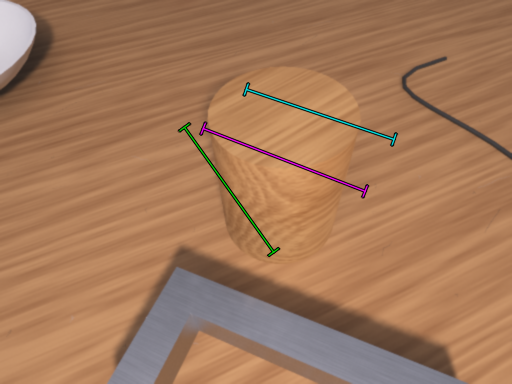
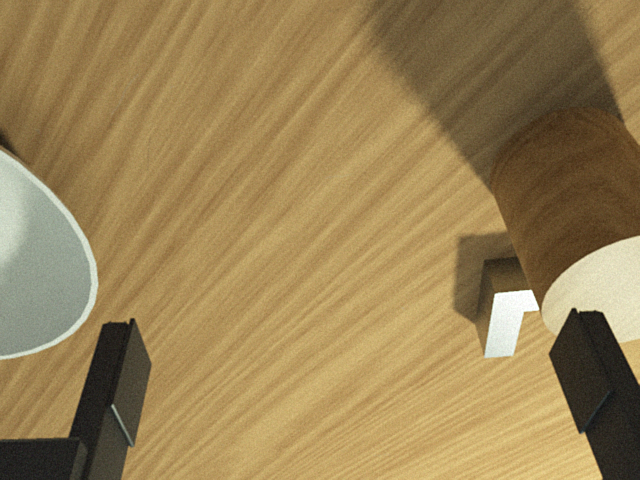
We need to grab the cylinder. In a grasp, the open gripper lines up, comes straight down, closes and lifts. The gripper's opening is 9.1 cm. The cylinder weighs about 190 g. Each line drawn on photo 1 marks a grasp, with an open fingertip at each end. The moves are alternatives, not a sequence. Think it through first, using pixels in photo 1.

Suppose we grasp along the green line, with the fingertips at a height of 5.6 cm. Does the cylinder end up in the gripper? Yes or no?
Open fingertips: (184, 127) and (273, 252)
Way in: clear.
The fingers overlap it by 2.8 cm from their tips.
They meet a corner or a slope.
That's too steep for friction to hold.
Answer: No

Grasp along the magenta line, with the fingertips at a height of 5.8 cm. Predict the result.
Open fingertips: (203, 128) and (365, 191)
Way in: clear.
The fingers overlap it by 2.6 cm from their tips.
Width at the pads: 6.8 cm
Once gripped, the pads press on it head-on.
Weight: about 190 g
Center of mass: (280, 171), 0.5 cm horizontally from the middle of where it's gripped
The pads can hold that.
Answer: It's held firmly, and lifts cleanly.
